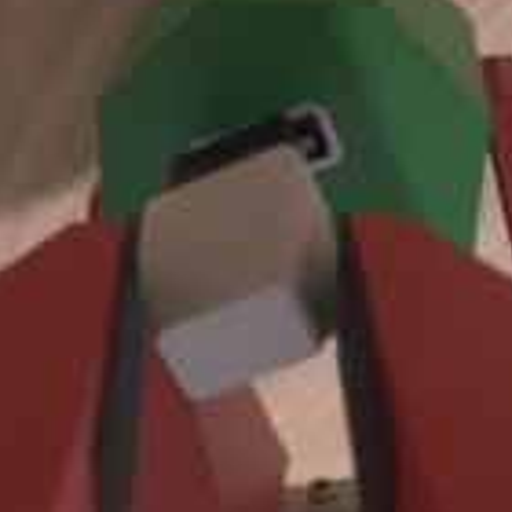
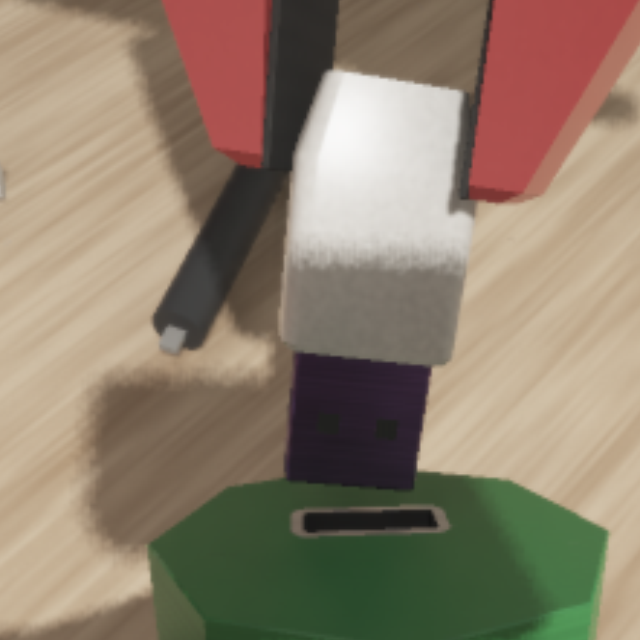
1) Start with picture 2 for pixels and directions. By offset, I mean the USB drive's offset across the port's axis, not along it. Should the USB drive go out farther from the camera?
No
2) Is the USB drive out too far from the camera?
Yes
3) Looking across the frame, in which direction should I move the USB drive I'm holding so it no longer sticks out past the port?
To the right.
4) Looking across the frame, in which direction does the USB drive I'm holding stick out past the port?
To the left.
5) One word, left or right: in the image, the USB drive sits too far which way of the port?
left
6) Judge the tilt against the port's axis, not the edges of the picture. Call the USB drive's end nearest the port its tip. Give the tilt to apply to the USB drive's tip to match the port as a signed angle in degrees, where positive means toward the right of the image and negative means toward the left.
+7°
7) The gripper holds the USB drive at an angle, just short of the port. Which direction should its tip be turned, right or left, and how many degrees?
Right, 7 degrees
